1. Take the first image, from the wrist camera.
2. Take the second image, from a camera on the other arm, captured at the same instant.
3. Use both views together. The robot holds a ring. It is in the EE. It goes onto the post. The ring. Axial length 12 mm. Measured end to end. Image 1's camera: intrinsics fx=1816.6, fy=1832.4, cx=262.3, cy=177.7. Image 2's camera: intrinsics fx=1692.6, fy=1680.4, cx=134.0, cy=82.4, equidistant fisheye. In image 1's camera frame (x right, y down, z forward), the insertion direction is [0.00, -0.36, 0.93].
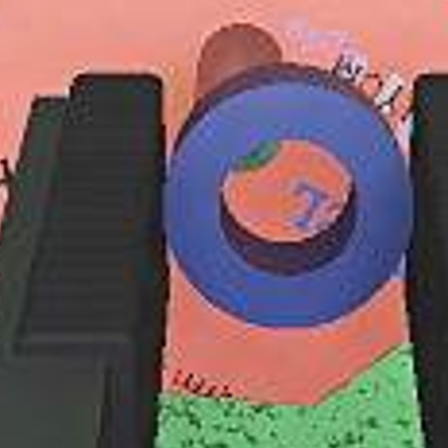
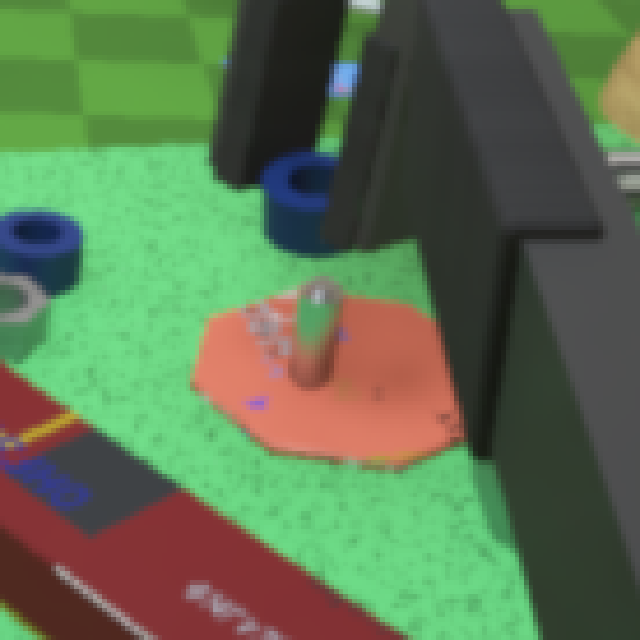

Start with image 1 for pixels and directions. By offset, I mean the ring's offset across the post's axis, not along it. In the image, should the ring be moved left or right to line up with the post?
Left

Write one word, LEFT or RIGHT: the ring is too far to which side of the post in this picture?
RIGHT

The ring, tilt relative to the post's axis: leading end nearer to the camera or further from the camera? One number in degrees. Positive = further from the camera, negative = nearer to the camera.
8

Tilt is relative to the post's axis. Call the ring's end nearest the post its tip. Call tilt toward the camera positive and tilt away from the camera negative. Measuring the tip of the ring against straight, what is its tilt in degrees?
-8°

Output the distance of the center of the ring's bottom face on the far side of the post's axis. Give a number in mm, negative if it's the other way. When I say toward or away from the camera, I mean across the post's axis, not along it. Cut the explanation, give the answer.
0.5
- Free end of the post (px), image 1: [238, 135]
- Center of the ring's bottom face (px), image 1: [285, 178]
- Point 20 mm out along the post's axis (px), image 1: [234, 212]
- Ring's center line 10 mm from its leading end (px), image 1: [288, 203]
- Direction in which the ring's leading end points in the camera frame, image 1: [-0.01, -0.22, 0.98]
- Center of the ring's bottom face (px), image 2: [315, 229]
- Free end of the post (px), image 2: [323, 283]
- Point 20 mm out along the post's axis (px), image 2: [336, 196]
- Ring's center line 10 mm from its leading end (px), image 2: [316, 187]
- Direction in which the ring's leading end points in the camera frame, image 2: [0.04, 0.87, 0.49]
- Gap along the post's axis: 10.4 mm
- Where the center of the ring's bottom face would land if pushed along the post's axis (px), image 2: [309, 273]
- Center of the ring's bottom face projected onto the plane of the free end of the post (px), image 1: [285, 140]
